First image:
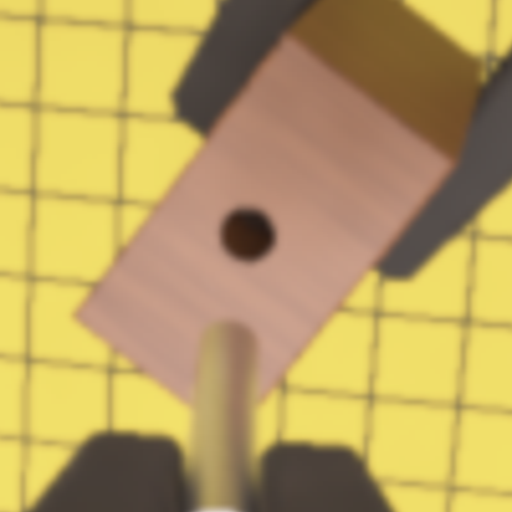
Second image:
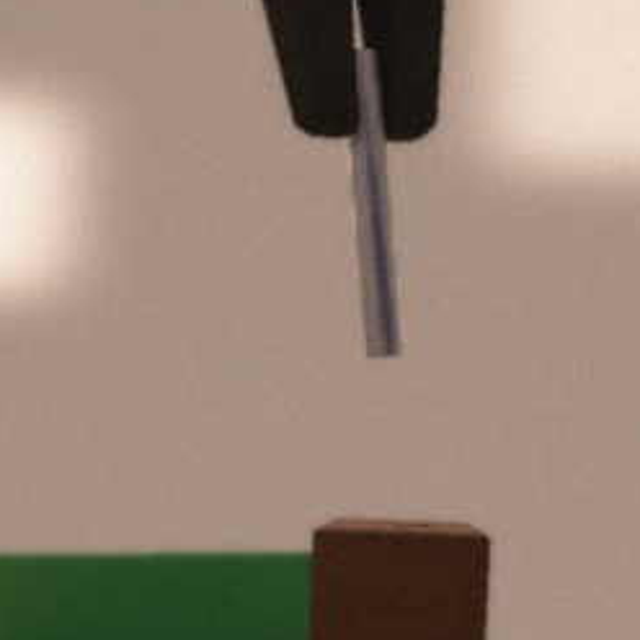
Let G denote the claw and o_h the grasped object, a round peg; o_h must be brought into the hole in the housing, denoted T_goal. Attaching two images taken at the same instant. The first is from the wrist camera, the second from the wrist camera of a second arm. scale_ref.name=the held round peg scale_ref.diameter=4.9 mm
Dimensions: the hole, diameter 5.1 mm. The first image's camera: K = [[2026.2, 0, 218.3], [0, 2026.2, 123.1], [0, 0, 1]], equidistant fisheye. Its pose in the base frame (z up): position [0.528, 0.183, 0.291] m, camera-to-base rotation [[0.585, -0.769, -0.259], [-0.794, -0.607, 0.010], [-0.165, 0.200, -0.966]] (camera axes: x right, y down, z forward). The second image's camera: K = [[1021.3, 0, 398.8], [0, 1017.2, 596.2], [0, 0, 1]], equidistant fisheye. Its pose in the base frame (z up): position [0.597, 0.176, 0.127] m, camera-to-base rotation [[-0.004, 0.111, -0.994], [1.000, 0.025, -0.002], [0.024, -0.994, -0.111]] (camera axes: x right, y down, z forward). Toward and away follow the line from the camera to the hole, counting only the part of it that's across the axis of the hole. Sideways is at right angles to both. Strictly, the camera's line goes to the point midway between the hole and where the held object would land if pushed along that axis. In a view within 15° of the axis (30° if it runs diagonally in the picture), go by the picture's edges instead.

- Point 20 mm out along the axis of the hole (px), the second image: x=418, y=358
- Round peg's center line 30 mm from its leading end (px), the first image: x=219, y=493
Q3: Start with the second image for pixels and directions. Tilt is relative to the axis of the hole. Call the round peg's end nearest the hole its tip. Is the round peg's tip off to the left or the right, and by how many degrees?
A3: The right, 7°
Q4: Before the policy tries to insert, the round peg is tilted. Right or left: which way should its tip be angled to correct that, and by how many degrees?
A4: Left, 7 degrees
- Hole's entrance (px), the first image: x=247, y=234
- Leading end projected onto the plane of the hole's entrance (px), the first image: x=268, y=280
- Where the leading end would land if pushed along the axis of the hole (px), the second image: x=380, y=523
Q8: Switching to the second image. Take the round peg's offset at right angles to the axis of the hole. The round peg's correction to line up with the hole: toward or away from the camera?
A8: Toward
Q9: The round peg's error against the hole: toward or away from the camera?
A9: Away
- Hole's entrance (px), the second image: x=412, y=525
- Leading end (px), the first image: x=228, y=349
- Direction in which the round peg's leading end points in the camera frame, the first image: [0.02, -0.20, 0.98]
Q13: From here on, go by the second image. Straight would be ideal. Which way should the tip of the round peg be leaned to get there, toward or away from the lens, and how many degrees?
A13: Toward the lens, 5°
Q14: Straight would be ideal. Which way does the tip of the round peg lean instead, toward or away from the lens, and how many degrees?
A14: Away from the lens, 5°
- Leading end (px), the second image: x=386, y=356
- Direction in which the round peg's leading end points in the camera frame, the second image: [0.09, 0.98, 0.19]
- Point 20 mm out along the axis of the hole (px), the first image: x=205, y=297
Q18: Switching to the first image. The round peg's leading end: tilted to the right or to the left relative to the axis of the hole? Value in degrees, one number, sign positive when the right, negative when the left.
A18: -8
